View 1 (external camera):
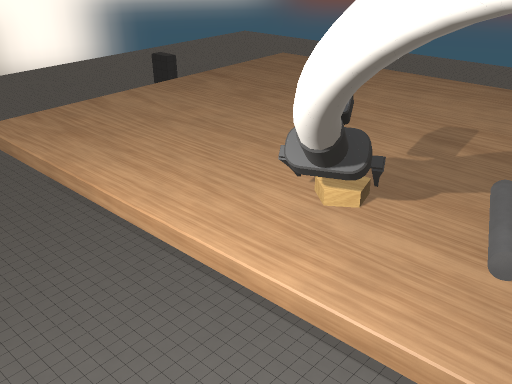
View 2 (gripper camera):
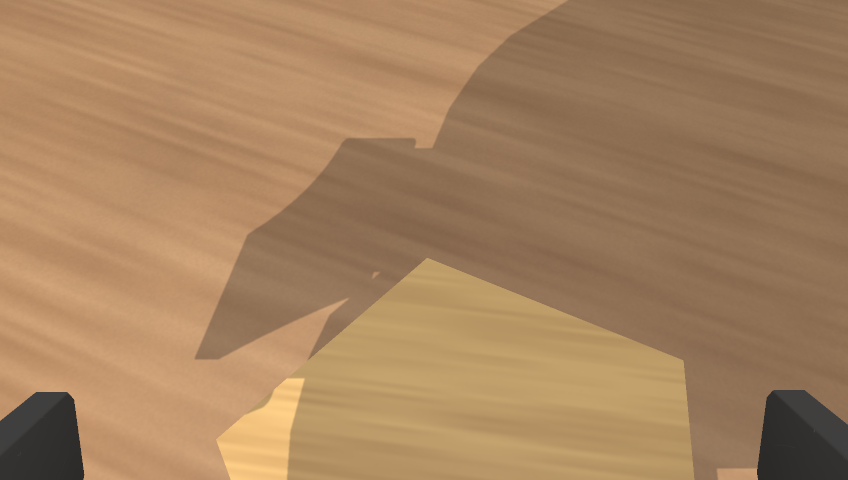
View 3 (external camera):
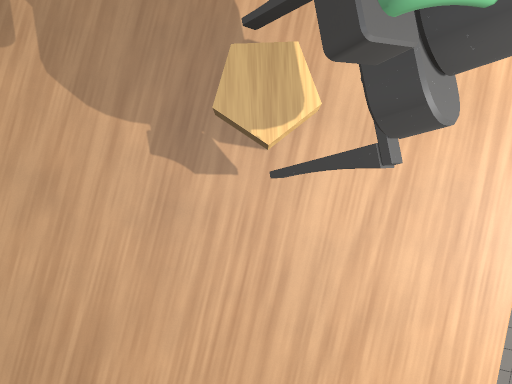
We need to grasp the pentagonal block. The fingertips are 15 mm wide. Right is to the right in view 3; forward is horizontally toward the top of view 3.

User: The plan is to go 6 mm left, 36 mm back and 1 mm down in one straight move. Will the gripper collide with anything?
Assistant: Yes
